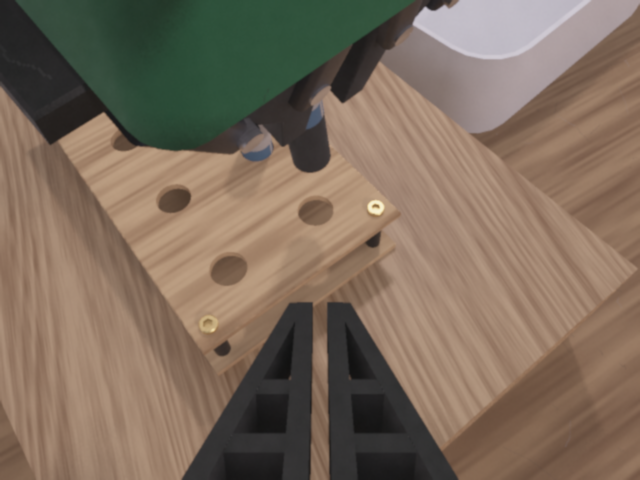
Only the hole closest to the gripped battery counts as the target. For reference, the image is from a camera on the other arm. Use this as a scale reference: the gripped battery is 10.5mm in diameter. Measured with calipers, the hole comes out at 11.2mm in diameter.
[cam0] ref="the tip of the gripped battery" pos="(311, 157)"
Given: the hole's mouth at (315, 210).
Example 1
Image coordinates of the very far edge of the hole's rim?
(314, 195)
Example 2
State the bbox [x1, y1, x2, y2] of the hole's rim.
[297, 195, 333, 225]
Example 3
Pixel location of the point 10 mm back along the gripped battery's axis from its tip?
(306, 134)
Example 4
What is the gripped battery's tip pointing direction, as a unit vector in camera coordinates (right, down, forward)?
[0.11, 0.45, 0.89]
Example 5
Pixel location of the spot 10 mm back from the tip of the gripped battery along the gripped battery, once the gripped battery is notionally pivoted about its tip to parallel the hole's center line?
(309, 132)
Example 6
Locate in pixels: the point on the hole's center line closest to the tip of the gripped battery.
(311, 161)
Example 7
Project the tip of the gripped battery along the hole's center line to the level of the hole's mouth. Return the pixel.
(315, 206)
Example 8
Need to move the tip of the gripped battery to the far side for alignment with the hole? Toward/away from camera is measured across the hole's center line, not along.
no
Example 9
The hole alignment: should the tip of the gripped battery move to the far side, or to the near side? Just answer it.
near side
